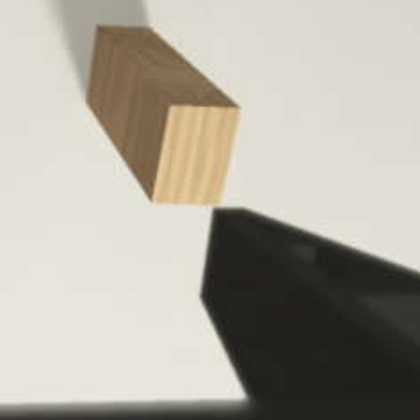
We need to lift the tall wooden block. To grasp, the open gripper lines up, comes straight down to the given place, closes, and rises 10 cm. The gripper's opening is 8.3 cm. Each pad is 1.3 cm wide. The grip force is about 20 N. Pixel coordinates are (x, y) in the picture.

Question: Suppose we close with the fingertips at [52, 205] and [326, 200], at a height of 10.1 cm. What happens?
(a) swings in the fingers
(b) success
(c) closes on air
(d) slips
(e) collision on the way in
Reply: c
